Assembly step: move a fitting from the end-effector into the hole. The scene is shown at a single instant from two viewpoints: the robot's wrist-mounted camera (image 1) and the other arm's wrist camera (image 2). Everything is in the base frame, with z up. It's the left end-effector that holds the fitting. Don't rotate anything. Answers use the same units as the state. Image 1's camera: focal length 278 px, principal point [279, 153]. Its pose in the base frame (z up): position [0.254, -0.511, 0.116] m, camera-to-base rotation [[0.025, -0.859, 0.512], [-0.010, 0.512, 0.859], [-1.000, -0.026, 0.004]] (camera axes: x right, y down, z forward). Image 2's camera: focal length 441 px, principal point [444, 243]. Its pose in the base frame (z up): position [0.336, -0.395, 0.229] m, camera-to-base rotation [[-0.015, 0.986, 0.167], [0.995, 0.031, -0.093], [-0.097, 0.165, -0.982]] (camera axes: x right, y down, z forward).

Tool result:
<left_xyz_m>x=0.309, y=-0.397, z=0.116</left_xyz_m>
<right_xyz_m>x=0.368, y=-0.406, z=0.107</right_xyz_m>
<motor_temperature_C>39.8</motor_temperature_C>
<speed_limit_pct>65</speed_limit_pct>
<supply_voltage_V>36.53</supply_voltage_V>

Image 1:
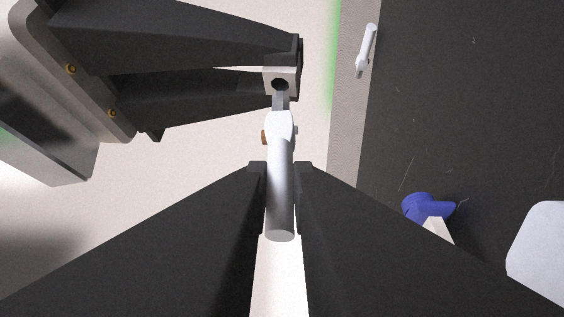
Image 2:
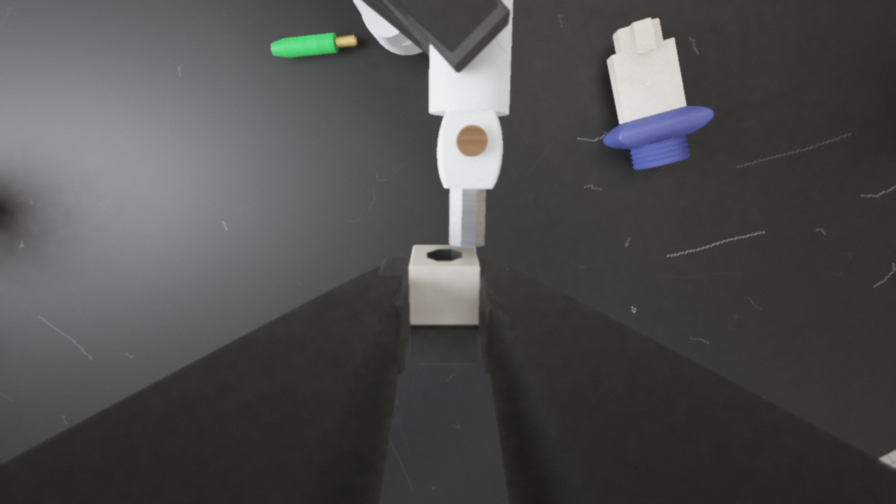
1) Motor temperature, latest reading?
39.8 C
